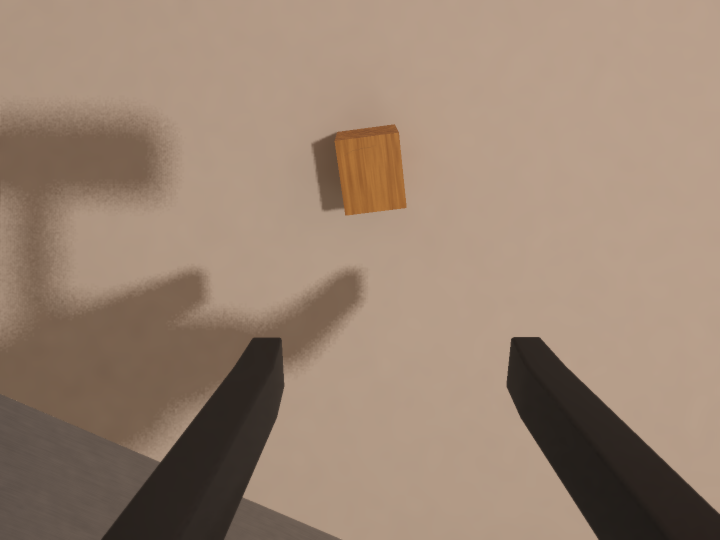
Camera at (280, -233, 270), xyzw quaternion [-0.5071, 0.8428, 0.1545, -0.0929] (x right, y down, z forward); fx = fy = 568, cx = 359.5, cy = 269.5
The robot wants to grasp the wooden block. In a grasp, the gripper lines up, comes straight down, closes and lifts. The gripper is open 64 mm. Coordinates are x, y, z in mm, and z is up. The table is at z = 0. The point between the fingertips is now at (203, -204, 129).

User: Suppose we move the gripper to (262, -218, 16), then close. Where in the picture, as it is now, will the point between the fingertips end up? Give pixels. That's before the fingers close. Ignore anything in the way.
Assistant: (348, 111)

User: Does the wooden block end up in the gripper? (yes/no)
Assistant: no

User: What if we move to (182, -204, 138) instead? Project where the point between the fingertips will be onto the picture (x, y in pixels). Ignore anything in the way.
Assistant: (430, 436)

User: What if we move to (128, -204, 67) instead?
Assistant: (465, 425)

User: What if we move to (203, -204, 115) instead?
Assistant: (393, 339)

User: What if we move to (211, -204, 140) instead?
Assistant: (384, 359)

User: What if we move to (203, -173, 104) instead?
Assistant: (307, 364)

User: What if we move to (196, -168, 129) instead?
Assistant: (299, 430)

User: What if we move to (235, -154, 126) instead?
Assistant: (189, 343)
